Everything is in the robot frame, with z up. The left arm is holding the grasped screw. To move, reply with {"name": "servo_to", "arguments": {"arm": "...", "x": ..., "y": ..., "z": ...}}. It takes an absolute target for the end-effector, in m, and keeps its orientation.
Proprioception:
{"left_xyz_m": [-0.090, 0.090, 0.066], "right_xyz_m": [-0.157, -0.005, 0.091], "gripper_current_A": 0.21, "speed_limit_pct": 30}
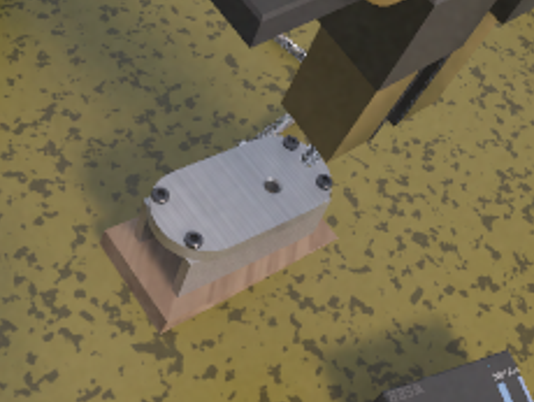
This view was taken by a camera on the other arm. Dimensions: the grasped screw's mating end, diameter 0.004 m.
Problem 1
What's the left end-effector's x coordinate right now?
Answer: -0.090 m
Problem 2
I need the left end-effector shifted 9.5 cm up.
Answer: {"name": "servo_to", "arguments": {"arm": "left", "x": -0.090, "y": 0.090, "z": 0.161}}
